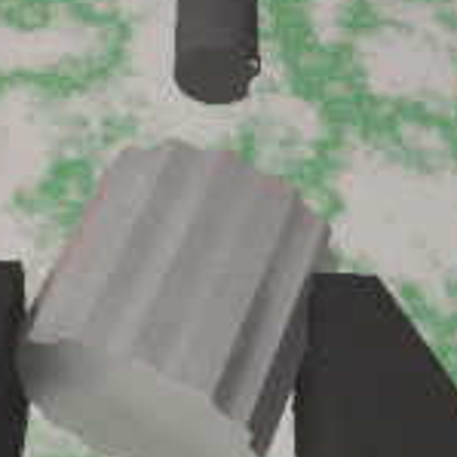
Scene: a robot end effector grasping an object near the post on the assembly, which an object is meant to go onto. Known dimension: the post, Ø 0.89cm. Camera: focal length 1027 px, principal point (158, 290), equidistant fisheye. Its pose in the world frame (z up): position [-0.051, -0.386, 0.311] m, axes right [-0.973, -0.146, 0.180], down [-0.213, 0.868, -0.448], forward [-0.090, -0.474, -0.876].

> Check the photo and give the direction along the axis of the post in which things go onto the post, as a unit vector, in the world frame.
[0.10, -0.99, -0.07]
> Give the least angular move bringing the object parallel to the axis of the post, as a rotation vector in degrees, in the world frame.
[4, -1, 20]
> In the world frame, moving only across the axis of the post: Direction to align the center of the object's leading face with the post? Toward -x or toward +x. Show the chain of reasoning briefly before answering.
Move to the right ≈ -0.1 mm, along [-0.97, -0.11, 0.23]
Move away from the viewer ≈ -5.7 mm, along [-0.23, 0.05, -0.97]
x: -0.1 × -0.97 + -5.7 × -0.23 = 1.4 mm
So: +x
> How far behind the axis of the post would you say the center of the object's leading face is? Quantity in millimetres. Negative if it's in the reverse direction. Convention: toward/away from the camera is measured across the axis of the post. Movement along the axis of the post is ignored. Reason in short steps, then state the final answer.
Leading end at (217, 227), post at (217, 76)
Gap along the axis ≈ 15.0 mm
Pushed straight on, it lands at (217, 112)
Its miss has a component of 36.4 px away from the viewer
Scale that way ≈ 6.42 px/mm
Offset = 36.4 / 6.42 = 5.7 mm
So: +5.7
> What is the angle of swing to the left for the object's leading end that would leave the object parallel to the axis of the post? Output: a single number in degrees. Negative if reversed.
+20
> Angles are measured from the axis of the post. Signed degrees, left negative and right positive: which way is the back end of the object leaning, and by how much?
-20°
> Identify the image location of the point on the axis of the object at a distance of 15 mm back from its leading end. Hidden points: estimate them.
(160, 352)
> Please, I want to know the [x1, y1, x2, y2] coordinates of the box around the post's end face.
[174, 45, 260, 104]
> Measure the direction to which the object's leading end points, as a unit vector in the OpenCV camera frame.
[0.38, -0.80, 0.48]
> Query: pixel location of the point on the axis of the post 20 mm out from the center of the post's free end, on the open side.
(216, 235)
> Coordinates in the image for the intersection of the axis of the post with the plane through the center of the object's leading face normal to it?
(216, 192)
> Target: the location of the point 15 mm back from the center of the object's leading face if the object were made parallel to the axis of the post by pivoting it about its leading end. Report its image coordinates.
(216, 362)
